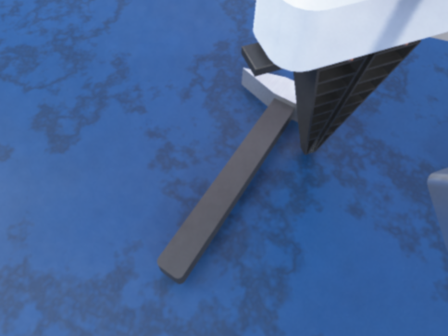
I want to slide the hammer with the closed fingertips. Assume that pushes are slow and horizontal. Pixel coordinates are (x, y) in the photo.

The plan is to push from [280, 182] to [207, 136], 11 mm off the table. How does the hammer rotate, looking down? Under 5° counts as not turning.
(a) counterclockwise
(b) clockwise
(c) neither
b
